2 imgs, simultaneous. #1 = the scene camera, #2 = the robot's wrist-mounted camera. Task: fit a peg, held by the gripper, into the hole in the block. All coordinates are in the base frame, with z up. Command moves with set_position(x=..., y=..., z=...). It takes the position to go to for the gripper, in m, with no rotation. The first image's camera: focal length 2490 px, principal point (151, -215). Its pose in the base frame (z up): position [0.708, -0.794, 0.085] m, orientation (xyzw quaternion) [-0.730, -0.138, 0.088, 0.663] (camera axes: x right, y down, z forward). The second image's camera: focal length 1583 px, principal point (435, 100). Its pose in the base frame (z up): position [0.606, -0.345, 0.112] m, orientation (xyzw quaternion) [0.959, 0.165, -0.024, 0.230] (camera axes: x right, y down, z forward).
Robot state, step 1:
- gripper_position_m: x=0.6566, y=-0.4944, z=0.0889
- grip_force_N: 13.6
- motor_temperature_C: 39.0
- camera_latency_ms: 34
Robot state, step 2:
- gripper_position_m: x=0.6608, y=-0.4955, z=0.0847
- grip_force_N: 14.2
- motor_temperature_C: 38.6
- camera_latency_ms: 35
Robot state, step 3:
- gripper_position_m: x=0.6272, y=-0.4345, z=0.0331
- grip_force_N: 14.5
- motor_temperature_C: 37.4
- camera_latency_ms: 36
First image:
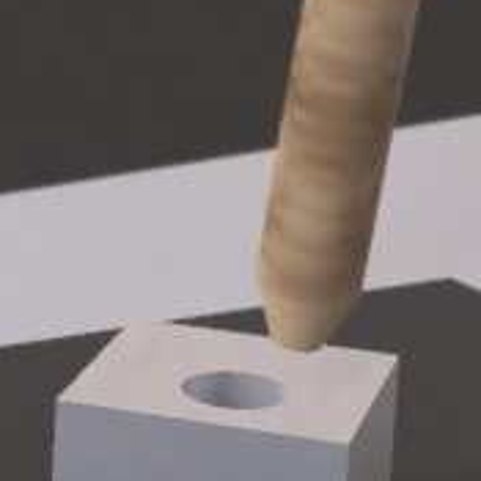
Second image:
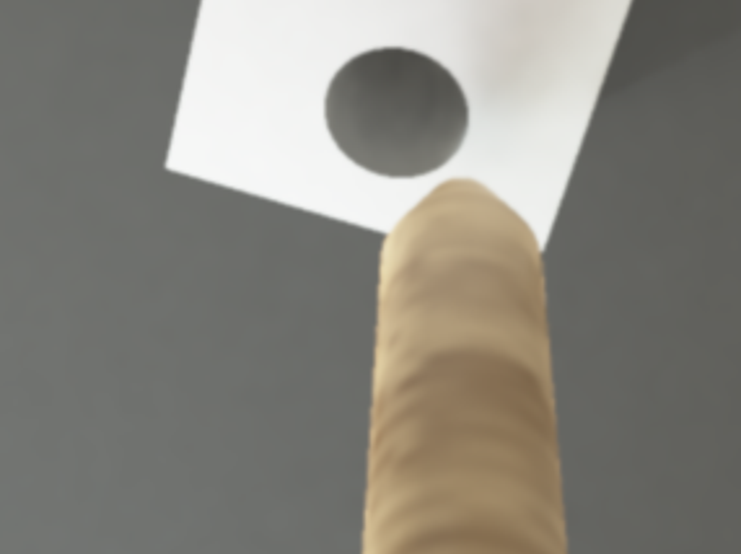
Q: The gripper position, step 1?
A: x=0.6566, y=-0.4944, z=0.0889
